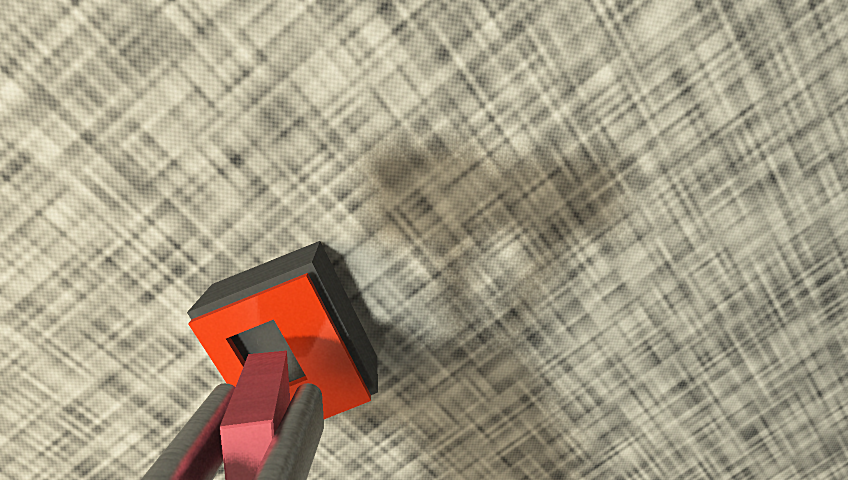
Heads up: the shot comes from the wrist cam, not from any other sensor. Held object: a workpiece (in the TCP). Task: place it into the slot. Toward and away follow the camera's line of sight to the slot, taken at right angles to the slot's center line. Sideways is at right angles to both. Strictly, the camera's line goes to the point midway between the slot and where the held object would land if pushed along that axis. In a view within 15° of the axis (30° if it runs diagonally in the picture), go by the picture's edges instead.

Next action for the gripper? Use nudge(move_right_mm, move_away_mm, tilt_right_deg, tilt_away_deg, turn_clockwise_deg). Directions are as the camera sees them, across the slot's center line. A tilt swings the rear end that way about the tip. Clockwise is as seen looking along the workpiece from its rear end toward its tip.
nudge(-3.7, 5.3, -3, 9, -22)
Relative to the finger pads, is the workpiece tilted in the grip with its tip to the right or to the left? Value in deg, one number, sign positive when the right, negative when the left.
-13
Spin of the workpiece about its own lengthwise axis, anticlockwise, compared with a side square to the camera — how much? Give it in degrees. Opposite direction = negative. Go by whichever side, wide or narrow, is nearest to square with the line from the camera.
16
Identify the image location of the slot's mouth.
(267, 359)
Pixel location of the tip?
(270, 381)
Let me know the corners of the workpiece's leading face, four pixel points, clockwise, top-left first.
(250, 354), (285, 351), (289, 407), (255, 411)
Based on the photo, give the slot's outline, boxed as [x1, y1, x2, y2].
[225, 319, 307, 397]
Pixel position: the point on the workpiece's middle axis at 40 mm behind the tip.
(251, 456)
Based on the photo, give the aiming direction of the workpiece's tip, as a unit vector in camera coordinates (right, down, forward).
[-0.22, -0.17, 0.96]
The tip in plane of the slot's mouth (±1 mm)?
No
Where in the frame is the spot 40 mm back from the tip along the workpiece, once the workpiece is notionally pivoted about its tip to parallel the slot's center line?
(235, 474)
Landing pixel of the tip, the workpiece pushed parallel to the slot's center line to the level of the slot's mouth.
(281, 351)
